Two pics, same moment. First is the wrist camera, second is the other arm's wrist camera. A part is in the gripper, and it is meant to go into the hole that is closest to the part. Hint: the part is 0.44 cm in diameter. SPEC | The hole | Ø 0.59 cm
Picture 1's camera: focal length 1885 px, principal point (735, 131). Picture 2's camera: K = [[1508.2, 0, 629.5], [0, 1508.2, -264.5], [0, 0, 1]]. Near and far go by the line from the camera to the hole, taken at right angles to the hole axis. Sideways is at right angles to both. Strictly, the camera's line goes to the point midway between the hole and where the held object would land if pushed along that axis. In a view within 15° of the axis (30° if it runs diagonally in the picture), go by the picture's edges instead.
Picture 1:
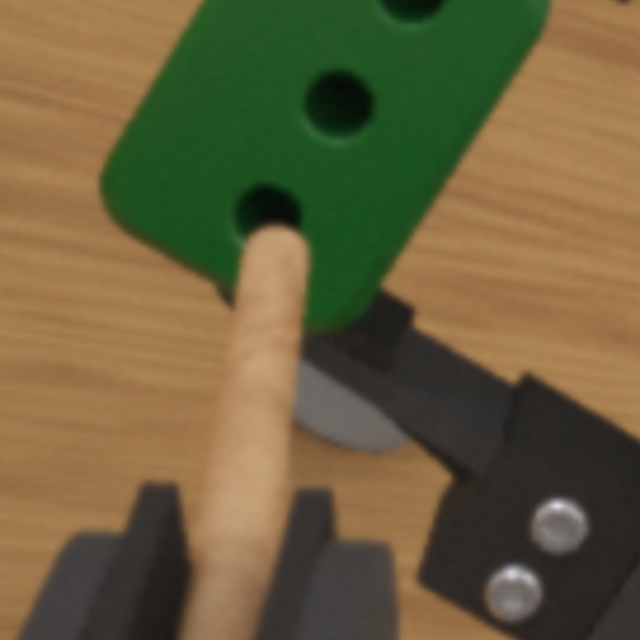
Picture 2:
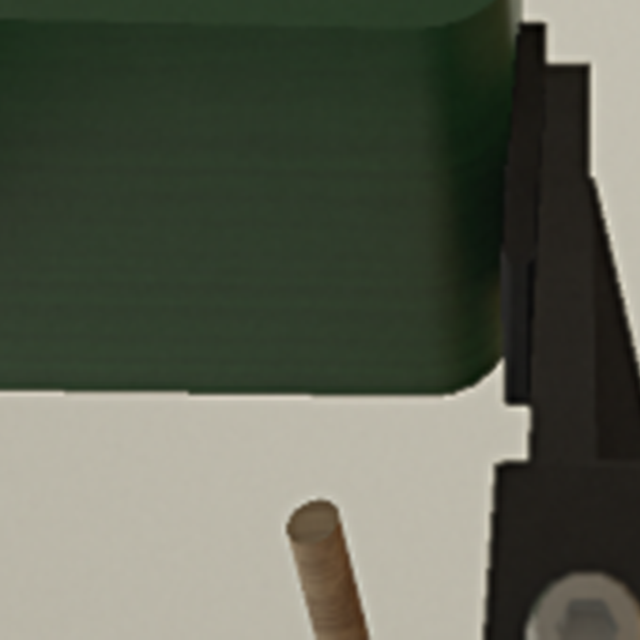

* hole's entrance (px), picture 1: (337, 107)
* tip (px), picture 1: (276, 255)
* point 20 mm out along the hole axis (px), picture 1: (300, 167)
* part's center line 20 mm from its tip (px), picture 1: (253, 424)
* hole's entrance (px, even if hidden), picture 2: (241, 266)
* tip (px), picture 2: (312, 521)
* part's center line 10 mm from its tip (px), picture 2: (335, 608)
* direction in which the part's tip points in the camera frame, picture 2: [-0.11, -0.93, -0.36]
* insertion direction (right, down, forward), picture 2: [0.04, -0.84, -0.54]
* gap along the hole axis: 30.0 mm
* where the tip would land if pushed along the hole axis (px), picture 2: (282, 288)
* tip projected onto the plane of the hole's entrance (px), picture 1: (336, 150)

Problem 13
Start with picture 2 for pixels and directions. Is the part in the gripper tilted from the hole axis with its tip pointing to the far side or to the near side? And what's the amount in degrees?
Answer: 13.5 deg to the far side

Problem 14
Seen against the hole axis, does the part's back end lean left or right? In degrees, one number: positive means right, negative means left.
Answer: 5.0

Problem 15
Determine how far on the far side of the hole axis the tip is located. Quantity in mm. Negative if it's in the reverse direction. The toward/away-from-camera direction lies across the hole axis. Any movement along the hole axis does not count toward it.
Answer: -2.8

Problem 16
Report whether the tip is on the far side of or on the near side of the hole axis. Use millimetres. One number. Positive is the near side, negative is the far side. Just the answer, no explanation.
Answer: 2.8

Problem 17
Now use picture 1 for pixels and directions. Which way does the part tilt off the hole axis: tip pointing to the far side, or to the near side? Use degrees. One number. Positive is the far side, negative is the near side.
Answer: -9.1

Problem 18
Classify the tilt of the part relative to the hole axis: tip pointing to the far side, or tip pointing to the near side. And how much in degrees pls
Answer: 9.1 deg to the near side
